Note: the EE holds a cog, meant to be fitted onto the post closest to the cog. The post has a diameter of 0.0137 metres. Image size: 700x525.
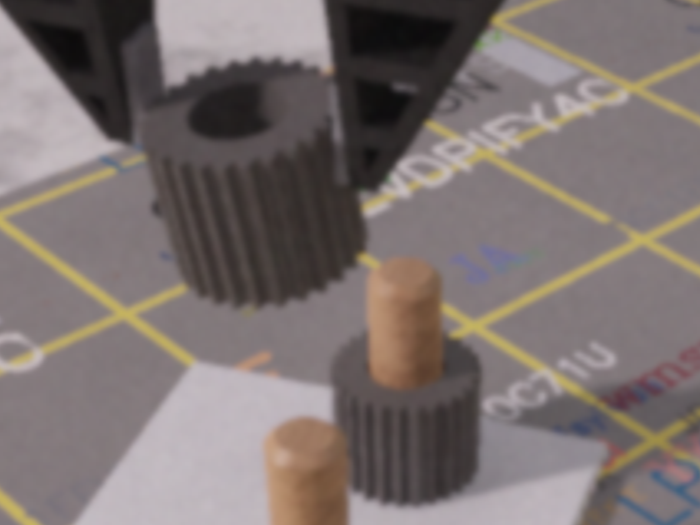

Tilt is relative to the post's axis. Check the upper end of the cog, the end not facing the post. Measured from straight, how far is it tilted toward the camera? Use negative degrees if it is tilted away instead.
3°
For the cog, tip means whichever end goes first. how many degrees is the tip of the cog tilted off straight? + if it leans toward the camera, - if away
-3°
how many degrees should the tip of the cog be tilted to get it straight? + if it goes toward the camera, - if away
+3°
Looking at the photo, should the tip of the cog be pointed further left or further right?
It should be pointed further left.
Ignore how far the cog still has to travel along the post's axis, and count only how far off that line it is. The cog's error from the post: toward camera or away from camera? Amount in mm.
Away from camera, 2.2 mm.
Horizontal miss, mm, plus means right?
-2.9 mm
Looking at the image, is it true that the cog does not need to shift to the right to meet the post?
No
